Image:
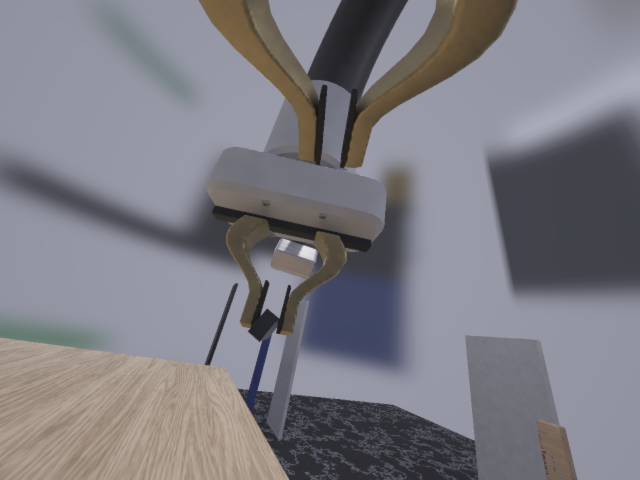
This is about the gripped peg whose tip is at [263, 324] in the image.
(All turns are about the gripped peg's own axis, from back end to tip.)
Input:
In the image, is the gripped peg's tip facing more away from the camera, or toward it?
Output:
toward
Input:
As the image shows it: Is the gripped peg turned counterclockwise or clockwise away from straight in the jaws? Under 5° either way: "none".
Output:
clockwise
